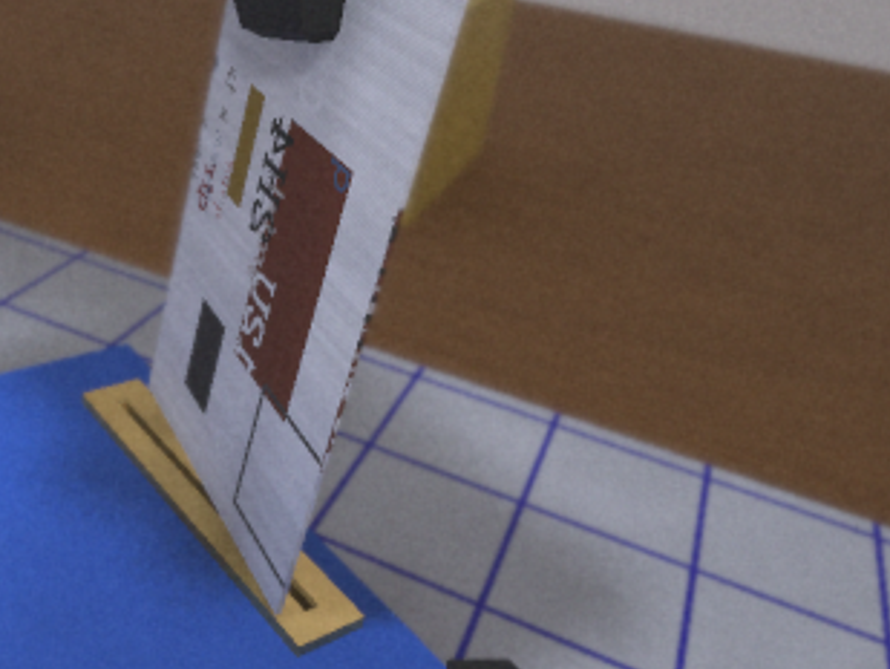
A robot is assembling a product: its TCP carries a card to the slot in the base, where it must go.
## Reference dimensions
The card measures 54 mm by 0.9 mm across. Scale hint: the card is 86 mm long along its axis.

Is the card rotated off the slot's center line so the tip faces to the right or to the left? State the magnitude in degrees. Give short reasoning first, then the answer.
Tip at (205, 486)
50 mm back along its center line: (275, 200)
If it were straight, that would be at (241, 195)
The difference has a component of 34.5 px to the right
At about 7.29 px/mm, that's 34.5 / 7.29 = 4.7 mm
Its back end leans asin(4.7 / 50) = 5° that way, so its tip points to the left
=> 5° left
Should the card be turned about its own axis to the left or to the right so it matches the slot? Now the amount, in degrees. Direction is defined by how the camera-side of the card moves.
11° right
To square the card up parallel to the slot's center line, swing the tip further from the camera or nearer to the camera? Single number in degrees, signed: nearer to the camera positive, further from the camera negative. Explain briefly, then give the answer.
If it were straight, the card would be seen about 51° from end-on
It's seen about 52° from end-on
Its back end leans 52 - 51 = 1° further from the camera, so its tip points nearer to the camera
=> -1
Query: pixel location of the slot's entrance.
(205, 490)
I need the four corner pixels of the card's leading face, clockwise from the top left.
(150, 391), (155, 391), (276, 607), (270, 608)
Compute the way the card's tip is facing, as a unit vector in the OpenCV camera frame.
[-0.20, 0.88, 0.42]
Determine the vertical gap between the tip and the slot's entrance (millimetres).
1.1
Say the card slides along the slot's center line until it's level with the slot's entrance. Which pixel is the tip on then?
(205, 491)
